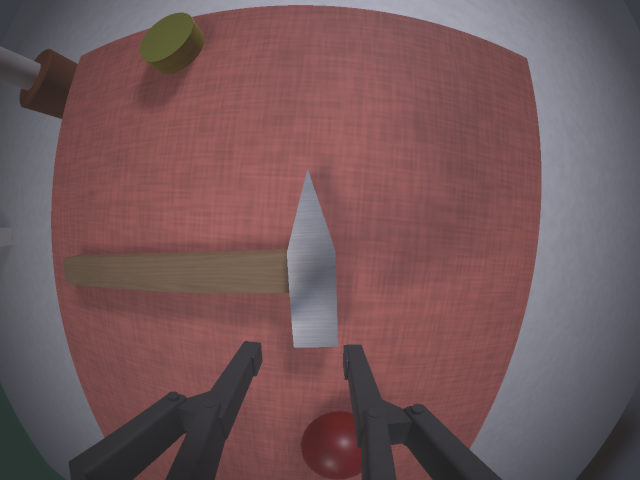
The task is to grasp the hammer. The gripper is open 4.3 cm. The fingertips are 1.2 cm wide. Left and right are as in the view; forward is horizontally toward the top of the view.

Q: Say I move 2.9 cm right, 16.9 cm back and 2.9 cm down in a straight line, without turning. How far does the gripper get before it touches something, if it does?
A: About 8.7 cm
